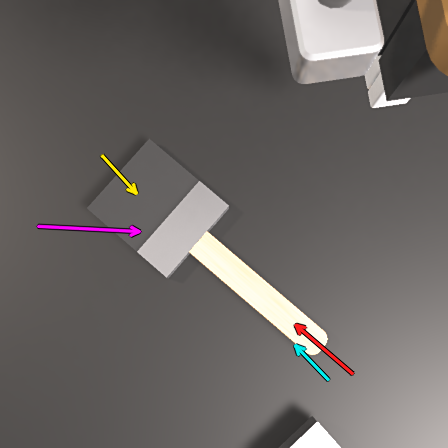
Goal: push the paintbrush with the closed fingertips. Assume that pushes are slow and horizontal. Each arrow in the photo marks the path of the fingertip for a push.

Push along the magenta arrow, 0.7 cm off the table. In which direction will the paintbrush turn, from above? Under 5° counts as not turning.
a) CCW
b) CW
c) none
b
